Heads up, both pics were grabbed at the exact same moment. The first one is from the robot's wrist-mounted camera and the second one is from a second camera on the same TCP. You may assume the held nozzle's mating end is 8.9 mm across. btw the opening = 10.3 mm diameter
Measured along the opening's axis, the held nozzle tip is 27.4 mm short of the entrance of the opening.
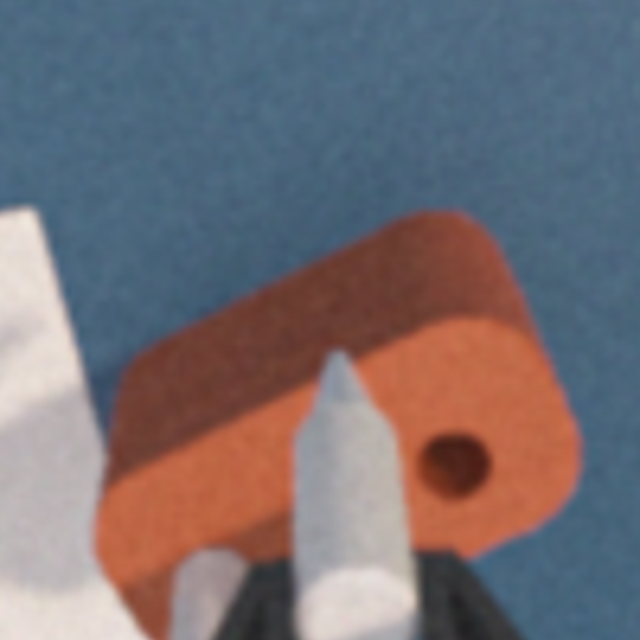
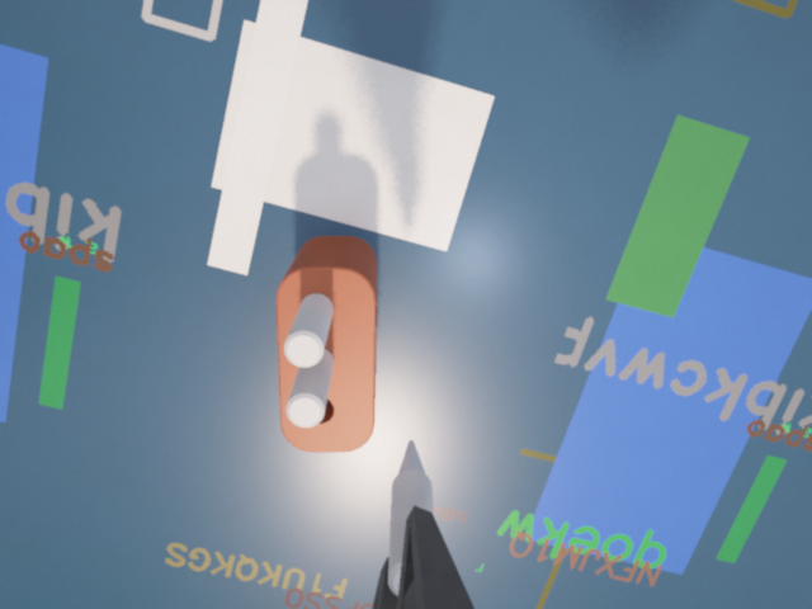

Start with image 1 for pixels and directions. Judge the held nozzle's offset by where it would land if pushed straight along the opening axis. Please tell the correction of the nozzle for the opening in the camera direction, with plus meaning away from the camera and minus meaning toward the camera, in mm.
+27.7 mm
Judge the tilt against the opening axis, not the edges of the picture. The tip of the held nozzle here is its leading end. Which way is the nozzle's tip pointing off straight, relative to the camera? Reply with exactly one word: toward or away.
toward
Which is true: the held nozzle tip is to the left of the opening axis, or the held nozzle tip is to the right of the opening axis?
Left
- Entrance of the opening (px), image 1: [454, 466]
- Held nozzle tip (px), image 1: [337, 358]
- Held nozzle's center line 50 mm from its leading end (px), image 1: [354, 568]
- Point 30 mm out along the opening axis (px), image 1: [477, 565]
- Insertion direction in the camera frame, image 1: [0.02, -0.44, 0.90]
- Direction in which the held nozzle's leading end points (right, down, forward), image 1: [0.02, -0.48, 0.88]
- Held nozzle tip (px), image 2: [411, 442]
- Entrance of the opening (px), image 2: [318, 410]
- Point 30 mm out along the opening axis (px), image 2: [309, 456]
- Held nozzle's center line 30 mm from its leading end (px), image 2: [412, 499]
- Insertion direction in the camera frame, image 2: [-0.03, -0.29, 0.95]
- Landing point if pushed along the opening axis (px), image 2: [407, 402]
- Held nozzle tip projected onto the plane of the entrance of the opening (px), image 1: [329, 284]
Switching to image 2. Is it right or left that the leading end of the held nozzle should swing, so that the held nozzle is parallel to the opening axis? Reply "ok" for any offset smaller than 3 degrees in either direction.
ok
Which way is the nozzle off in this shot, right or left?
It's off to the right.
